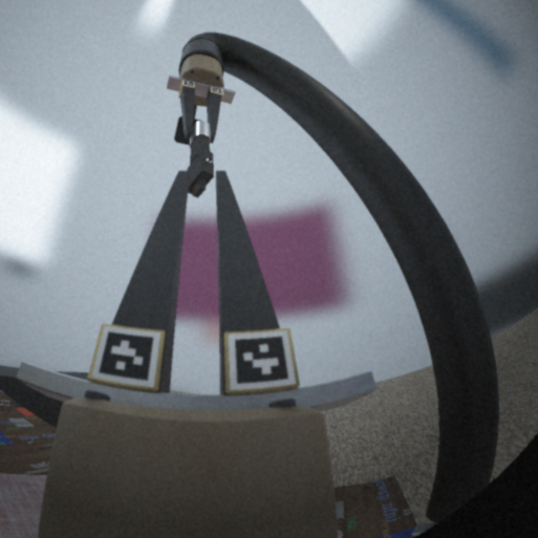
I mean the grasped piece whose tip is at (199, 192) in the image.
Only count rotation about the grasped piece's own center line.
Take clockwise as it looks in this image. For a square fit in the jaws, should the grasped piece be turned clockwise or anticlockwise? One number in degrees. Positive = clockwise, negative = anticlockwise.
-16

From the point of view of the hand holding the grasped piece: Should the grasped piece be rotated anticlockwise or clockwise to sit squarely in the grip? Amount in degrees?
16° clockwise

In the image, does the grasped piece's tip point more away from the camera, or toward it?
toward
